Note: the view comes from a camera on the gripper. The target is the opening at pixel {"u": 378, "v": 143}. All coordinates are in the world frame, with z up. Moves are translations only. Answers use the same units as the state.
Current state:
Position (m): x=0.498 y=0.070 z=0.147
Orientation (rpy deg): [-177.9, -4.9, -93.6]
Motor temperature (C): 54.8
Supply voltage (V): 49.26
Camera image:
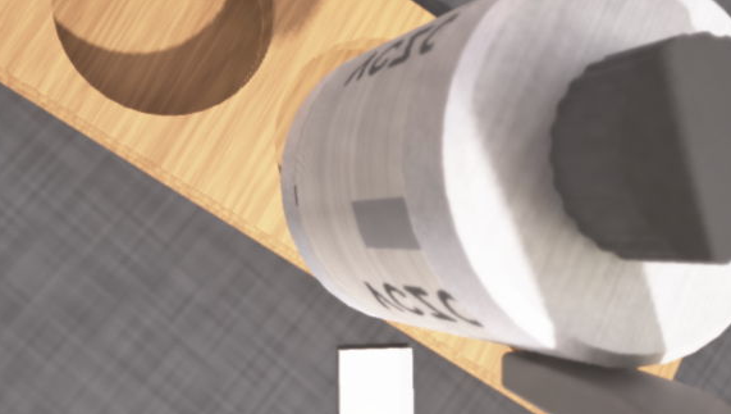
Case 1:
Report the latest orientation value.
[-177.9, -4.9, -93.6]
